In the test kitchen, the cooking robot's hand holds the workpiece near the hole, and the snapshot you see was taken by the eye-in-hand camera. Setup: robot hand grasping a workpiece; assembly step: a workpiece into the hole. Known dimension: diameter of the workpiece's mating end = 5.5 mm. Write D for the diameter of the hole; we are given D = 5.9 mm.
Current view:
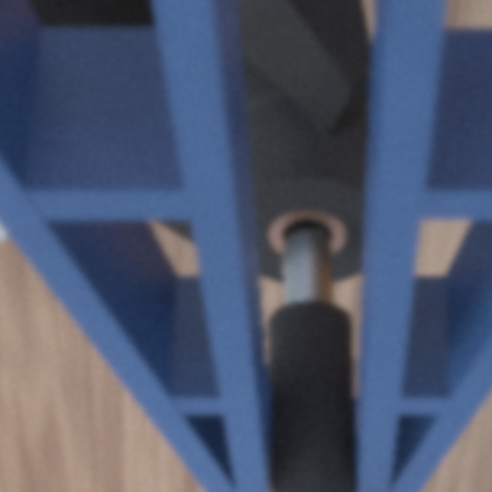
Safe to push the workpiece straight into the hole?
Not yet. Swing the workpiece's tail end 5.2 degrees toward the viewer, pivoting on its tip. Then guide it straight in.

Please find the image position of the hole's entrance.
(307, 235)

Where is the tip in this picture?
(307, 237)

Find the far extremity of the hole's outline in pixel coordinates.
(307, 251)

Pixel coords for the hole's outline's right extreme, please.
(333, 235)

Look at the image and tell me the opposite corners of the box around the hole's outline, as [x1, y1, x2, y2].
[281, 218, 333, 251]

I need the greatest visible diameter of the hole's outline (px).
51 px

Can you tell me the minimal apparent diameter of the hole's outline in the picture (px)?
33 px

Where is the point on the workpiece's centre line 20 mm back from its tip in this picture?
(312, 394)

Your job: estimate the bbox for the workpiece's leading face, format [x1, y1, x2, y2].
[290, 227, 324, 246]

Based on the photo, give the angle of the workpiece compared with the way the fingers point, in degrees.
90.7 degrees

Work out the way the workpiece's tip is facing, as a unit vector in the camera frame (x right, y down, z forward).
[-0.03, -0.94, 0.35]

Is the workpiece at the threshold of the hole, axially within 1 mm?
yes

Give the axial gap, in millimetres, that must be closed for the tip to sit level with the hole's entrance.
0 mm

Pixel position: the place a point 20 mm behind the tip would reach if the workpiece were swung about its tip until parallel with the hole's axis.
(306, 386)

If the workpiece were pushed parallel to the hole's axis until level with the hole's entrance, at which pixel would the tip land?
(307, 235)
